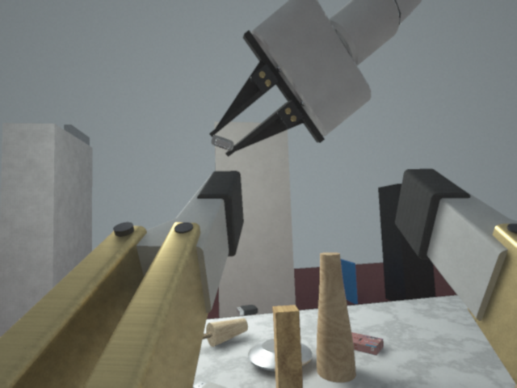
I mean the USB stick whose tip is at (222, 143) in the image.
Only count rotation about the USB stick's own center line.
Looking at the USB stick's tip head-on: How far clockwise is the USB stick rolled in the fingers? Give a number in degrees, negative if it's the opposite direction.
-32
